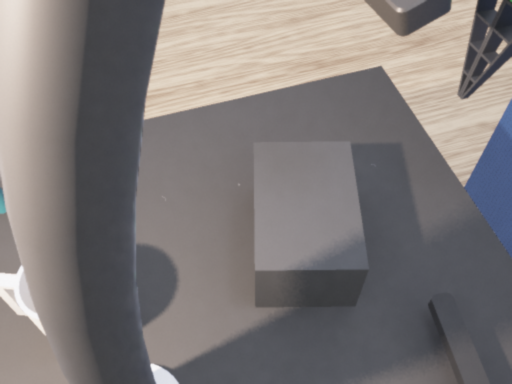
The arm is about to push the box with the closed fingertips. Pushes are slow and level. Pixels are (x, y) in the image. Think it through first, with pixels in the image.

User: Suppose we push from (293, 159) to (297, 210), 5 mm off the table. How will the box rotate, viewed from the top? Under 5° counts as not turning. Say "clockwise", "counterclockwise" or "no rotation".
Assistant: Center of mass: (303, 222)
Looking along the push, its line passes 3 mm right of the center of mass.
That leaves almost no lever to turn it.
Answer: no rotation
